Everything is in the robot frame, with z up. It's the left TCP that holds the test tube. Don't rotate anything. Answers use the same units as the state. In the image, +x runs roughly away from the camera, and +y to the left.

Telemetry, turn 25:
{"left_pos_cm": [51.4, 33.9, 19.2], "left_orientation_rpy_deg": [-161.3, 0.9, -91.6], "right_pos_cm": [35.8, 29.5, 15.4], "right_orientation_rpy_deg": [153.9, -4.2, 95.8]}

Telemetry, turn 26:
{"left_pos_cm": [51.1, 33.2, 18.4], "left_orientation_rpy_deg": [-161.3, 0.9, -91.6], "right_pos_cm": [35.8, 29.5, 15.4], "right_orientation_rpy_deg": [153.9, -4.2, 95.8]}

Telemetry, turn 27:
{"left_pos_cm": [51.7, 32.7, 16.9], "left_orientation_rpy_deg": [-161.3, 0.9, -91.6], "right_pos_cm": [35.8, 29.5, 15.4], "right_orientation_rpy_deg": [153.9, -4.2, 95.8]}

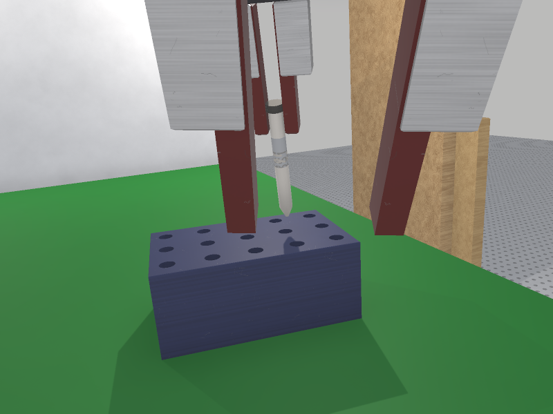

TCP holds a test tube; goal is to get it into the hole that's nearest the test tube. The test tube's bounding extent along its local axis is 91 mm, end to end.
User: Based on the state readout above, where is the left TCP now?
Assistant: [51.7, 32.7, 16.9]
